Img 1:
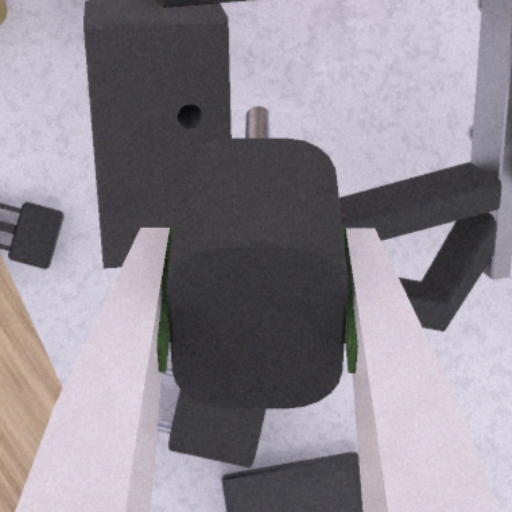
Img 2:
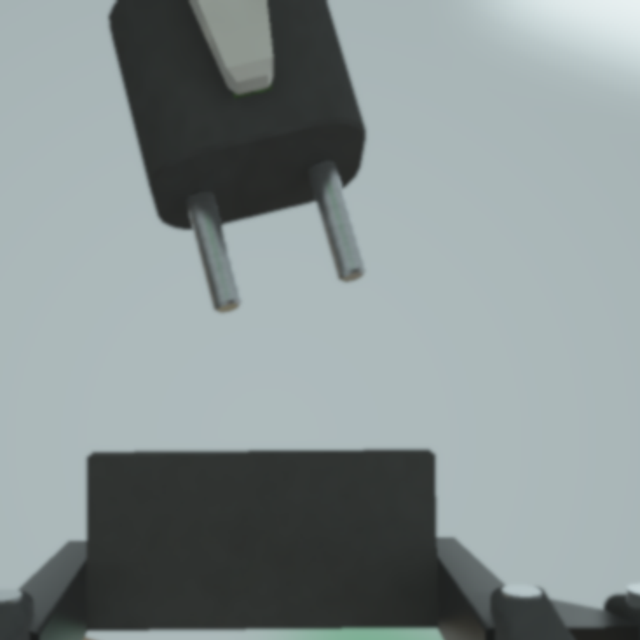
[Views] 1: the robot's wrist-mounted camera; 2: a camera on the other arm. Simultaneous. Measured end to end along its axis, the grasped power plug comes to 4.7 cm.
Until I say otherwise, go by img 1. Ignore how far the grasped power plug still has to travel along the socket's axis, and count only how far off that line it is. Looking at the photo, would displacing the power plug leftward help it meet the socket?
Yes
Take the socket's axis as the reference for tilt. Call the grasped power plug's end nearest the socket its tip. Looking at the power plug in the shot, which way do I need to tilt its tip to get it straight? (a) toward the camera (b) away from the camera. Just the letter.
b
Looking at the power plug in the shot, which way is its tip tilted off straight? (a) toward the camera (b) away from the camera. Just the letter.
a
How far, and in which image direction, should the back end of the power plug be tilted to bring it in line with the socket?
12° to the right
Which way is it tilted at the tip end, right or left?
right
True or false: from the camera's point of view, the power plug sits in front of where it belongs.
True
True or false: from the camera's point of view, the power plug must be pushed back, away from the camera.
True
